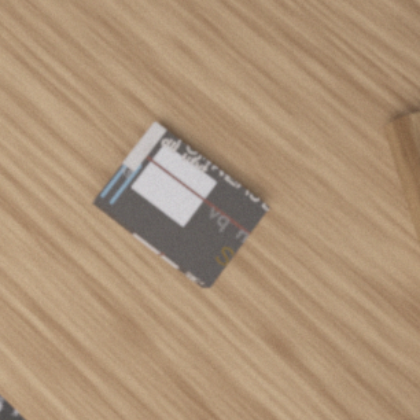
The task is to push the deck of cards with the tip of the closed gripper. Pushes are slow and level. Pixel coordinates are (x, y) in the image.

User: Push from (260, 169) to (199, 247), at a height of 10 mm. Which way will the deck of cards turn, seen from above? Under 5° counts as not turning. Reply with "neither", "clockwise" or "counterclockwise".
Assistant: clockwise

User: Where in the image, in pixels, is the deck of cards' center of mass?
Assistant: (178, 205)
